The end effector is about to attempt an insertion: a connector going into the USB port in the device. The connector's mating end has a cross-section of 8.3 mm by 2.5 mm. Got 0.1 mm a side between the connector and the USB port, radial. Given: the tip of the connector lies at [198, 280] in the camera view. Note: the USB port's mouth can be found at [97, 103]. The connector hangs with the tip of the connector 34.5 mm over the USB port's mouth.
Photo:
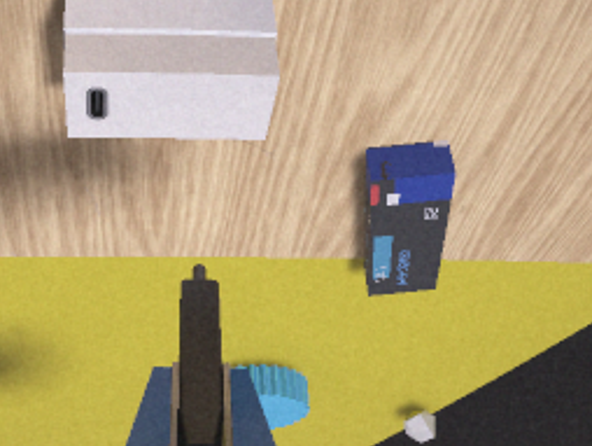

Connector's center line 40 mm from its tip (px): [199, 429]
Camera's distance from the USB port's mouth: 17.8 cm
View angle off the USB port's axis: 50.4 degrees
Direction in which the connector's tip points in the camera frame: [0.03, -0.62, 0.79]
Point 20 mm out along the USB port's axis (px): [95, 184]
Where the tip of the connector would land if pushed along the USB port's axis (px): [192, 138]
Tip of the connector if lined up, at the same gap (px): [93, 251]
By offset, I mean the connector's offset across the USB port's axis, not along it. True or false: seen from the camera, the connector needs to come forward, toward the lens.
True
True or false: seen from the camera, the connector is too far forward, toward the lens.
False
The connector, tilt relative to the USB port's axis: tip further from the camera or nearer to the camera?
Further
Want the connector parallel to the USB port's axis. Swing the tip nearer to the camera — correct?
Yes
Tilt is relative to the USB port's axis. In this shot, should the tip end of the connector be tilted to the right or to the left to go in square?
It should be tilted to the left.
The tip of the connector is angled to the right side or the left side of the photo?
It is angled to the right side.
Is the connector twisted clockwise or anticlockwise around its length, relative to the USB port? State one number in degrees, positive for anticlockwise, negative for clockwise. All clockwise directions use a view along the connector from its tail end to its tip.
2.6
